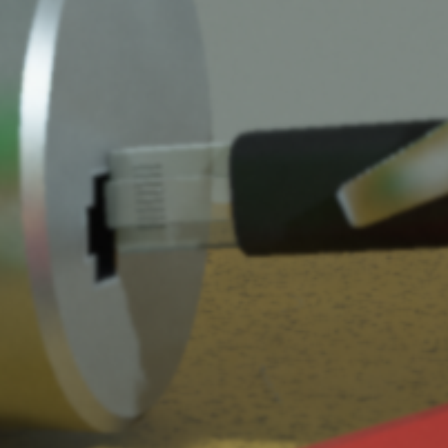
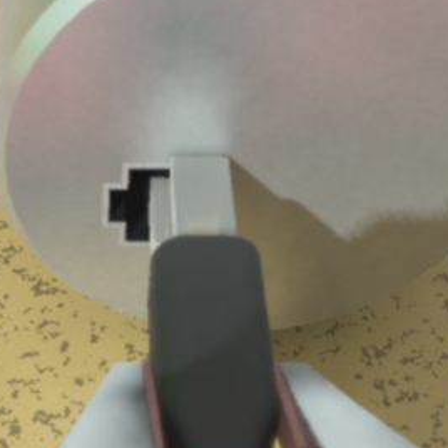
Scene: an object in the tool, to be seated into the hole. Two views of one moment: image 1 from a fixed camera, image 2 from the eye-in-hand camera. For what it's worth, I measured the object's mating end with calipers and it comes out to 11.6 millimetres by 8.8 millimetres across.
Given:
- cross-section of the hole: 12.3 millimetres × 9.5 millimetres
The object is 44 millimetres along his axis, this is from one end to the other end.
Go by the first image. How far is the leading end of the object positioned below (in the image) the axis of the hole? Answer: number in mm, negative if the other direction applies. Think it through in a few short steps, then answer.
Tip at [121, 200], hole at [104, 226]
Gap along the axis ≈ 0.5 mm
Pushed straight in, it lands at [117, 200]
Its miss has a component of 26.0 px toward the top of the picture
Scale that way ≈ 8.72 px/mm
Offset = 26.0 / 8.72 = 3.0 mm
Answer: -3.0
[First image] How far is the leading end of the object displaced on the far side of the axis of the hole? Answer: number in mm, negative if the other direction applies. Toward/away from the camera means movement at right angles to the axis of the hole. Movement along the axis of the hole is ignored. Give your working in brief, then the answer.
The first image: tip at [121, 200], hole at [104, 226]
The second image: tip at [195, 193], hole at [155, 206]
Let g be the gap along the axis, d the offset away from the first image's camera, and s the offset downward in the first image
s ≈ -3.0 mm
In the first image it looks 2.0 mm out along the axis: 0.94 g + 0.34 d = 2.0
In the second image it looks 4.9 mm across the axis (right is positive): 0.98 d - 0.2 s = 4.9
Solving: g = 0.5 mm, d = 4.4 mm
Answer: 4.4
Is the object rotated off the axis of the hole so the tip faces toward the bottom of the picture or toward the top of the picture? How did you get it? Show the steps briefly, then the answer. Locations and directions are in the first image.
Tip at [121, 200]
20 mm back along its center line: [288, 191]
If it were straight, that would be at [289, 201]
The difference has a component of 10.3 px toward the top of the picture
At about 8.85 px/mm, that's 10.3 / 8.85 = 1.2 mm
Its back end leans asin(1.2 / 20) = 3° that way, so its tip points toward the bottom of the picture
Answer: down
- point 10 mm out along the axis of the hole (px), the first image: [188, 227]
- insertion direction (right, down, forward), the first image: [-0.95, 0.00, 0.31]
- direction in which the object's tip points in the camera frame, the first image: [-0.94, 0.06, 0.33]
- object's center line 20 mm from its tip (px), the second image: [205, 310]
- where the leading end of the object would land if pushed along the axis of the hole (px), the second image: [195, 191]
